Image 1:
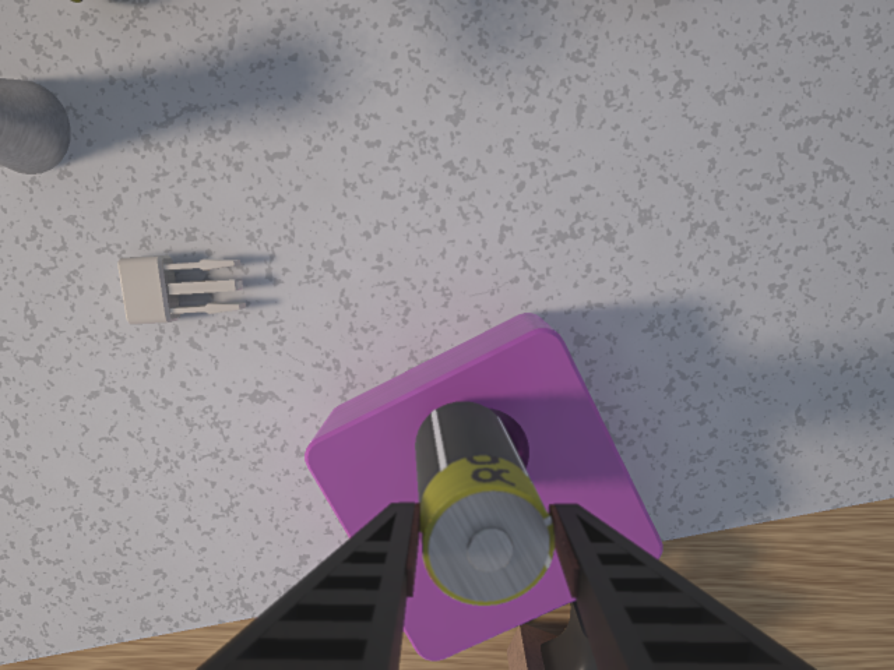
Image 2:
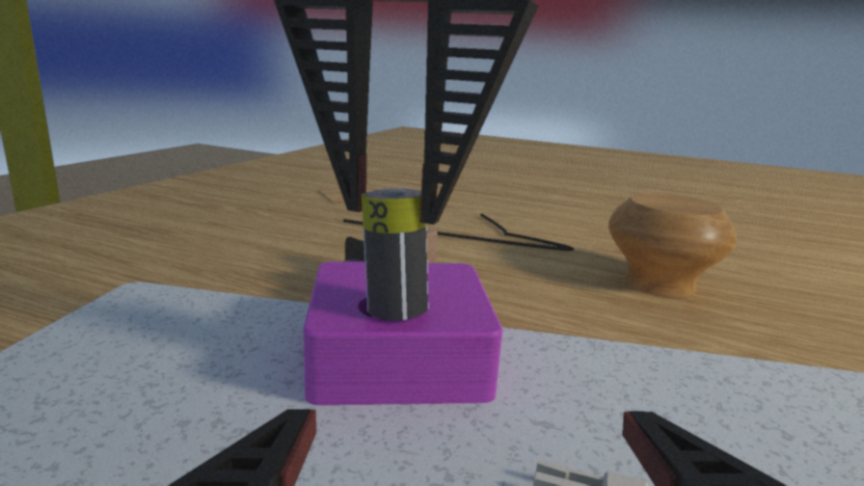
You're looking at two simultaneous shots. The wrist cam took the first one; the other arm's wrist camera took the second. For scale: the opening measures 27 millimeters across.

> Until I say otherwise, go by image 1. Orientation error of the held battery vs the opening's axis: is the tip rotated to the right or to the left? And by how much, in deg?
Left, 5°
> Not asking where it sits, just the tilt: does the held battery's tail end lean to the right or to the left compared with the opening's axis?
Right
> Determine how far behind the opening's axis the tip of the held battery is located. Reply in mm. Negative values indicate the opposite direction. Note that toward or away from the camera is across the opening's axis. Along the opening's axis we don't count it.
-3.5
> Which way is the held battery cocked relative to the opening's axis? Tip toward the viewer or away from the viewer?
Toward
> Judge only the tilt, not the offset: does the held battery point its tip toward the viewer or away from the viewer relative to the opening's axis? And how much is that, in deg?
Toward, 2°
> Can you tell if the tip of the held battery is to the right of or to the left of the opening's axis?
Left
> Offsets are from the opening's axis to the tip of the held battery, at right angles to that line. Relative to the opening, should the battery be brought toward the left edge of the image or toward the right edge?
It should be brought toward the right edge.
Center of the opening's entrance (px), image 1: (481, 453)
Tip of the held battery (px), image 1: (461, 444)
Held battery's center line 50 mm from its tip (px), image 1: (489, 547)
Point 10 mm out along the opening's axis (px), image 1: (483, 467)
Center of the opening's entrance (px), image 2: (388, 306)
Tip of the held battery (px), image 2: (398, 308)
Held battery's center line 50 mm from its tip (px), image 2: (393, 193)
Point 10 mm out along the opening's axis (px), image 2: (389, 285)
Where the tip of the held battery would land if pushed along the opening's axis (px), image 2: (398, 311)
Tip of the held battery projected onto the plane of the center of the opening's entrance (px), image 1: (461, 443)
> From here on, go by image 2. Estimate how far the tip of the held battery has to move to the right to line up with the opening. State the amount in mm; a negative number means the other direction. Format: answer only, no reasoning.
-4.1
